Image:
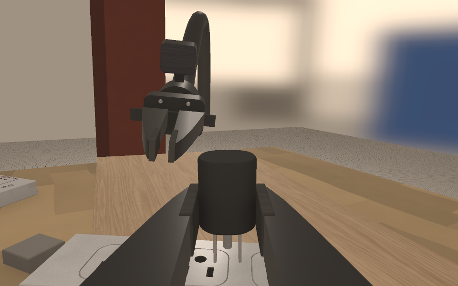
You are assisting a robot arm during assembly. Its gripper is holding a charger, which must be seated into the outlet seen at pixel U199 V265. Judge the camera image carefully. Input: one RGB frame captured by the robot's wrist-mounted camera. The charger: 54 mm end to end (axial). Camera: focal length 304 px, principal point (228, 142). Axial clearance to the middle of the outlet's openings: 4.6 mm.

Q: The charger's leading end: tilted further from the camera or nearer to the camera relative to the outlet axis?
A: further
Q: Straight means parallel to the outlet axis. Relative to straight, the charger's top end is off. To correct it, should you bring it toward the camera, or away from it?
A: away
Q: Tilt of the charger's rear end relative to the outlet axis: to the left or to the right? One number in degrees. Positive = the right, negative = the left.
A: -2
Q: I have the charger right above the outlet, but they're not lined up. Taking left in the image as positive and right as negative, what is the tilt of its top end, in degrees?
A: 2°
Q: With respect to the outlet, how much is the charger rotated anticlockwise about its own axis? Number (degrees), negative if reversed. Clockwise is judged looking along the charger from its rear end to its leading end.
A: 2
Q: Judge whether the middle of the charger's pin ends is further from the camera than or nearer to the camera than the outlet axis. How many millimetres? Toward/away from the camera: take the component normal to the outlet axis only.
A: further, 4 mm
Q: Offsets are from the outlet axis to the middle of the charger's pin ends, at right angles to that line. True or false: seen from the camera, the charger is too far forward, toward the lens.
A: False
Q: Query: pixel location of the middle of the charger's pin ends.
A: (227, 253)
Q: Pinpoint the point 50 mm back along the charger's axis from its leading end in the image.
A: (227, 163)
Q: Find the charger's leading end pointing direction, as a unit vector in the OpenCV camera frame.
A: [0.00, 0.98, 0.22]
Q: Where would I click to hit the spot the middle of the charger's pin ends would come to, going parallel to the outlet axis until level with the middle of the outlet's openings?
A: (227, 261)
